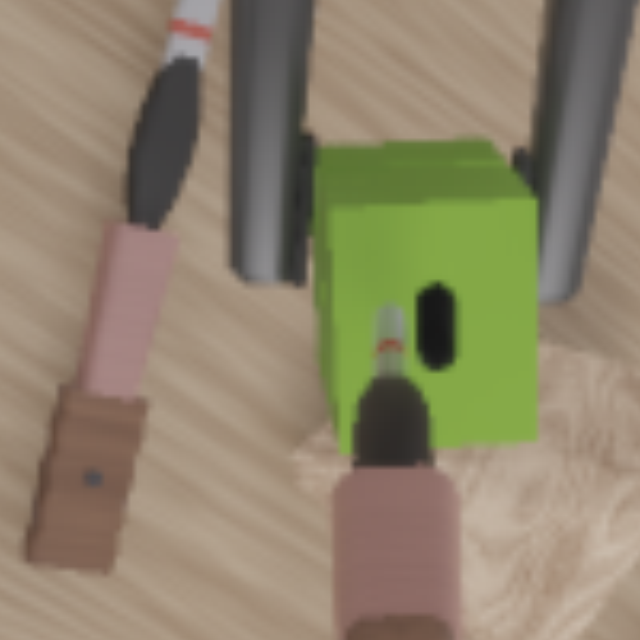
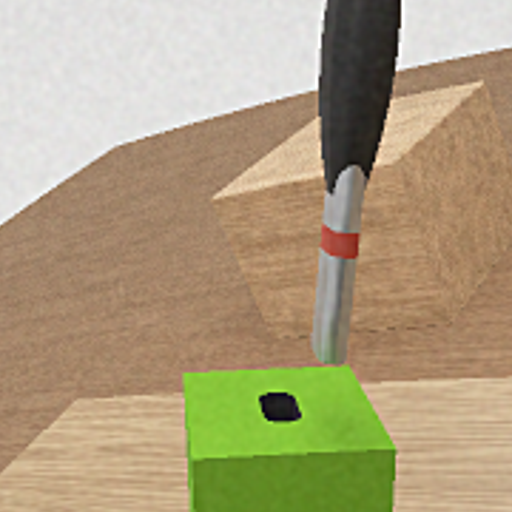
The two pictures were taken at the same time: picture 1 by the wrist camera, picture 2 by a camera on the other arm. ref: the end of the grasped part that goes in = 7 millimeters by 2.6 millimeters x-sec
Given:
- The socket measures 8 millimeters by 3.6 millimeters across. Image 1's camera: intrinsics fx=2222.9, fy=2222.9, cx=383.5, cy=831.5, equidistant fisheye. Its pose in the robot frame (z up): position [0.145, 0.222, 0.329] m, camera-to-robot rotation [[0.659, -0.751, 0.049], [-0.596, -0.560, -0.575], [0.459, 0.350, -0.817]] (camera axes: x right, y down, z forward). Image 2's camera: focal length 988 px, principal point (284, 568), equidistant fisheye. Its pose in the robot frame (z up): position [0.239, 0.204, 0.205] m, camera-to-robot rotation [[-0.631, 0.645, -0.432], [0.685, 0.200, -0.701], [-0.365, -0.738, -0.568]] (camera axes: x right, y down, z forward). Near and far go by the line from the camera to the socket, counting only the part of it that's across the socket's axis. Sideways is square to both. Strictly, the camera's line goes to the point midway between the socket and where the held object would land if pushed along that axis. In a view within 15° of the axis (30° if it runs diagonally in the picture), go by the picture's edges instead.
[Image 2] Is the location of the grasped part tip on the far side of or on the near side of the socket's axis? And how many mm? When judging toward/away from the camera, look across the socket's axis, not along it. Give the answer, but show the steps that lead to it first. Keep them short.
Image 2: tip at (328, 354), socket at (279, 406)
Image 1: tip at (390, 342), socket at (436, 327)
Let g be the gap along the axis, d the offset away from image 2's camera, and s the offset to the right in image 2
s ≈ 4.5 mm
In image 2 it looks 4.9 mm out along the axis: 0.93 g + 0.36 d - 0.01 s = 4.9
In image 1 it looks -0.4 mm out along the axis: 0.28 g + 0.83 d - 0.48 s = -0.4
Solving: g = 5.2 mm, d = 0.4 mm
So: 0.4 mm to the far side
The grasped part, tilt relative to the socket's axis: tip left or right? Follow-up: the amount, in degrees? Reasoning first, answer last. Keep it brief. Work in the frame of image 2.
Tip at (328, 354)
30 mm back along its center line: (359, 31)
If it were straight, that would be at (332, 28)
The difference has a component of 28.5 px right
At about 11.7 px/mm, that's 28.5 / 11.7 = 2.4 mm
Its back end leans asin(2.4 / 30) = 5° that way, so its tip points left
So: 5° left
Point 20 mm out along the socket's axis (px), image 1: (466, 393)
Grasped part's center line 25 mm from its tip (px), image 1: (393, 449)
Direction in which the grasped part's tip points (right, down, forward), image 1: [-0.01, -0.51, 0.86]
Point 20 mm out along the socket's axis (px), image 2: (279, 197)
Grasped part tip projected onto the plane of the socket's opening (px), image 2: (327, 405)
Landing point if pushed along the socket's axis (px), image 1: (384, 326)
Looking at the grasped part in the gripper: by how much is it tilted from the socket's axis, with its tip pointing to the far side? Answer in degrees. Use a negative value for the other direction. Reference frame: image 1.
-1
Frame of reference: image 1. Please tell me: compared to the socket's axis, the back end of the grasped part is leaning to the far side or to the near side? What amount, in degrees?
1° to the far side
